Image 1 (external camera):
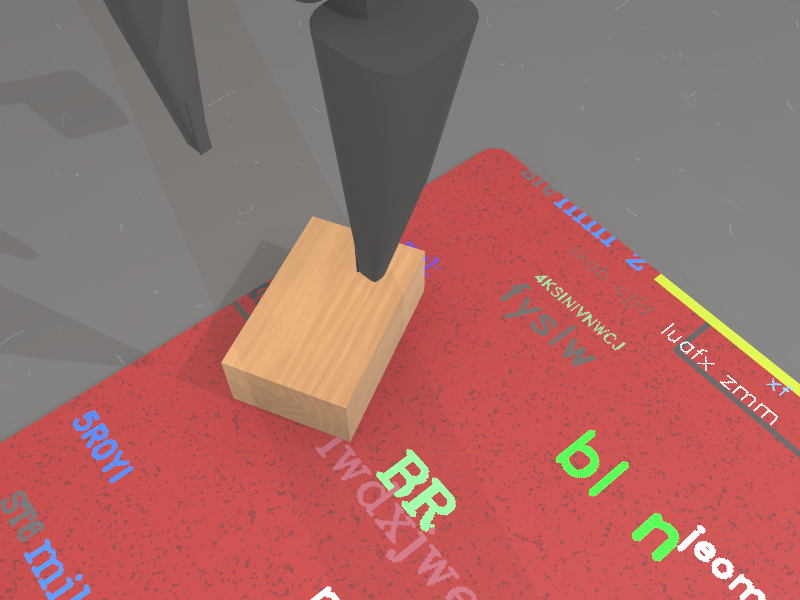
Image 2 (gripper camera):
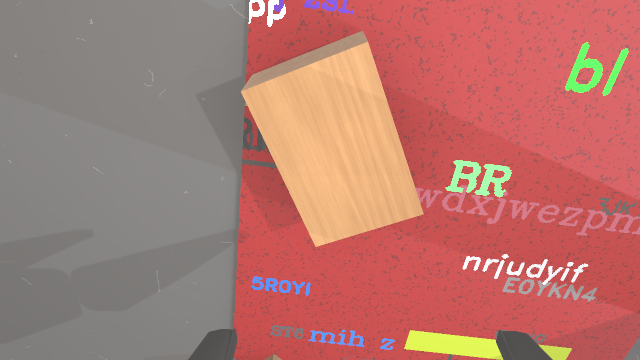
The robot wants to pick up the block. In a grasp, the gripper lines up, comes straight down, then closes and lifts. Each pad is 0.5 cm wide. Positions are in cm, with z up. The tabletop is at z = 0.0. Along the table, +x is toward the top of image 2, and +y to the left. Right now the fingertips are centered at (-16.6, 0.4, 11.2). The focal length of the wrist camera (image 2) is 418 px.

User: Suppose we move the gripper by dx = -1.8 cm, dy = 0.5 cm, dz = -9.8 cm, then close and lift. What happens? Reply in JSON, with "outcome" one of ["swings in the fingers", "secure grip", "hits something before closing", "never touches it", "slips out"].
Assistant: {"outcome": "slips out"}

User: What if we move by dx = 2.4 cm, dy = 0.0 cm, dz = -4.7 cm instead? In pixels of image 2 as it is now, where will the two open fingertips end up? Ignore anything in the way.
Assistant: (256, 185) and (464, 185)

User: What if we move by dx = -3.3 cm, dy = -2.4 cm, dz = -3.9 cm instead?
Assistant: (321, 318) and (508, 318)

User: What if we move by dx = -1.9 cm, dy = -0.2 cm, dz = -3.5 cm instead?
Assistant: (264, 298) and (460, 299)
